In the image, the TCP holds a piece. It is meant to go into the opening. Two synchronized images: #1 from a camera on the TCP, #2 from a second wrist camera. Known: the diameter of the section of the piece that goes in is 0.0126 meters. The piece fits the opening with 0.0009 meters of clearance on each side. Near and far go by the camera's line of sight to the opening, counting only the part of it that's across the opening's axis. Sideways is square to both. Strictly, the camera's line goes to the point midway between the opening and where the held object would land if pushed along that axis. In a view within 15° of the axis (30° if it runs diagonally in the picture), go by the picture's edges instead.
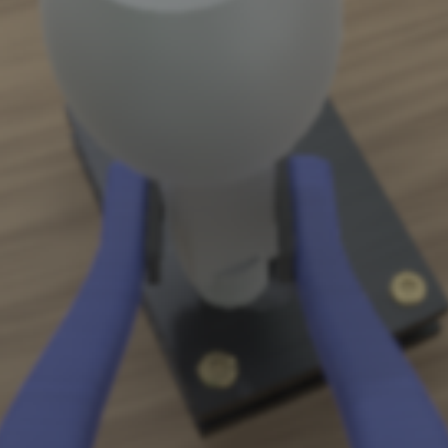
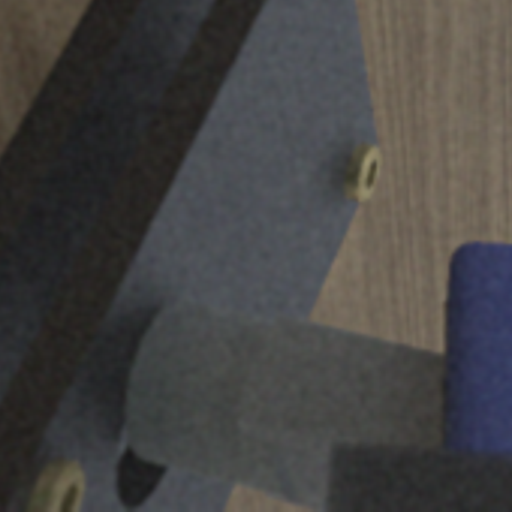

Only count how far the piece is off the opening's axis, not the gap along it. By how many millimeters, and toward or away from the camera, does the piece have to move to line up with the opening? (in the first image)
1.0 mm away from the camera.

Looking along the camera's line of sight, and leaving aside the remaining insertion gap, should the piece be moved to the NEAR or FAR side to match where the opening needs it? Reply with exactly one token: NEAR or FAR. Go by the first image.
FAR

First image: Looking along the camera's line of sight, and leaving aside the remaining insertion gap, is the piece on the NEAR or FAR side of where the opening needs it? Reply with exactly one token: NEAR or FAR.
NEAR

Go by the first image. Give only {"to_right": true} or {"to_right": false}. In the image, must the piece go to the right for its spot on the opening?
{"to_right": true}

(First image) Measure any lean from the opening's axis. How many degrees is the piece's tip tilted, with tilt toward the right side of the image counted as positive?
3.7°

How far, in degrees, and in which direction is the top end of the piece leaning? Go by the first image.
3.7° to the left
